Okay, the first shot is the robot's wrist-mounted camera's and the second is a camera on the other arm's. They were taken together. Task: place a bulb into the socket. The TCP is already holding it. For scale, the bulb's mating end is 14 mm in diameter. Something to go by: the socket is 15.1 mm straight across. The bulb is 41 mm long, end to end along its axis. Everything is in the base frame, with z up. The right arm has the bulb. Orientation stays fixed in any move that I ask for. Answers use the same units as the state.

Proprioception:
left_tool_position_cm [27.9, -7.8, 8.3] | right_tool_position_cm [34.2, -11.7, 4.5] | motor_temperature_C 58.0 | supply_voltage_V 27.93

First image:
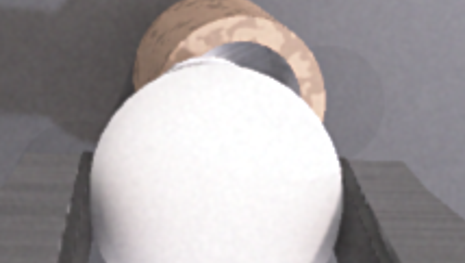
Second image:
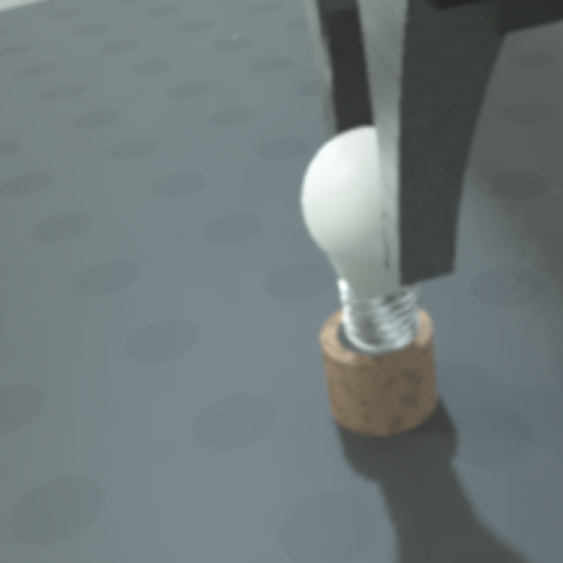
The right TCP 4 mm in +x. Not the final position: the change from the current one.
[0.4, 0.0, 0.0]
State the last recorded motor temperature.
58.0 C
